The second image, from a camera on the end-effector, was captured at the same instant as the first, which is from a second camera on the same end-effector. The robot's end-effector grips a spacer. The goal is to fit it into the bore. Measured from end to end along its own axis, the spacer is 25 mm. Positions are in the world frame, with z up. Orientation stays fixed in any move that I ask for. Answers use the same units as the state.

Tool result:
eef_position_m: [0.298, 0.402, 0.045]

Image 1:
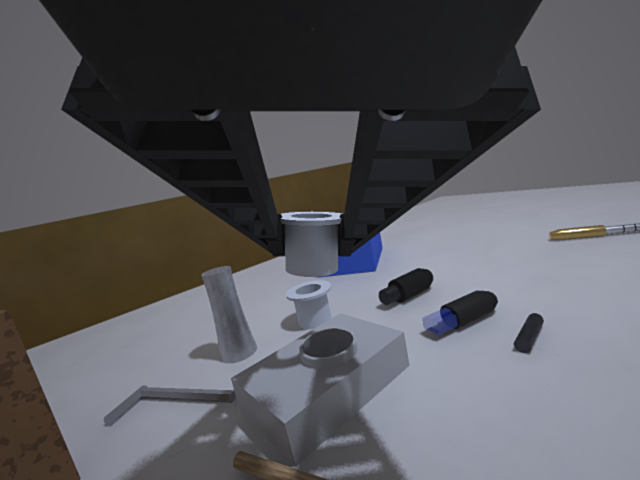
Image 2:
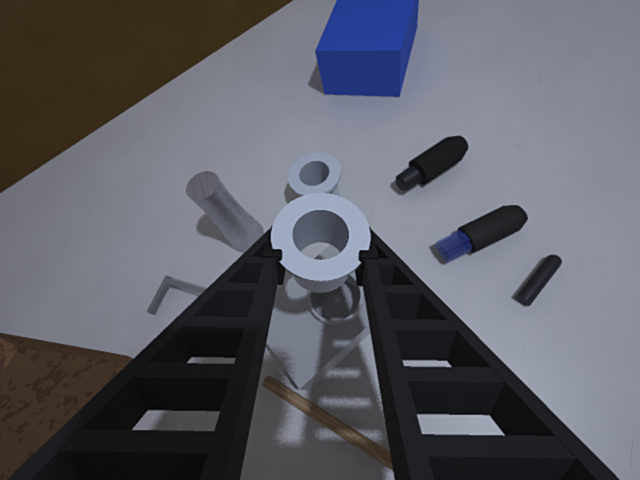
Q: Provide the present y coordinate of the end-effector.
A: 0.402 m
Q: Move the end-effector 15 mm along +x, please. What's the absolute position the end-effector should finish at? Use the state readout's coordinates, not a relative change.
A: [0.313, 0.402, 0.045]
